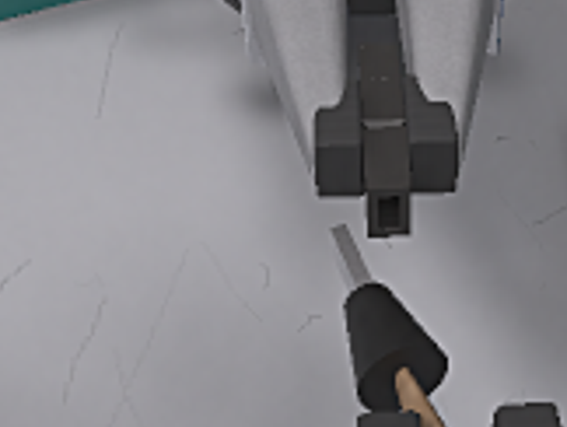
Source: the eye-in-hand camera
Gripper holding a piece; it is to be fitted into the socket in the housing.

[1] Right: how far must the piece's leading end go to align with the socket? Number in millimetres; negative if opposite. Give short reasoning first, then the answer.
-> Tip at [338, 238], socket at [389, 213]
Gap along the axis ≈ 0.5 mm
Pushed straight in, it lands at [338, 236]
Its miss has a component of 51.5 px left
Scale that way ≈ 7.65 px/mm
Offset = 51.5 / 7.65 = 6.7 mm
Final answer: 6.7
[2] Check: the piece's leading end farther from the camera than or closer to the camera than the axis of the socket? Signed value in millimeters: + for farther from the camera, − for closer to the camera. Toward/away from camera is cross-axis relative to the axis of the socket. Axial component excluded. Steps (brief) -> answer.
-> Tip at [338, 238], socket at [389, 213]
Gap along the axis ≈ 0.5 mm
Pushed straight in, it lands at [338, 236]
Its miss has a component of 20.4 px farther from the camera
Scale that way ≈ 5.45 px/mm
Offset = 20.4 / 5.45 = 3.7 mm
Final answer: 3.7
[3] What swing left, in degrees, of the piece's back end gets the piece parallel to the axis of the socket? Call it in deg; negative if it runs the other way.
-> 17
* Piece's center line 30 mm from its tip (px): [421, 420]
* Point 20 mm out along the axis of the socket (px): [397, 335]
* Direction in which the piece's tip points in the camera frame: [-0.32, -0.64, 0.69]
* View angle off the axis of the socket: 44 deg
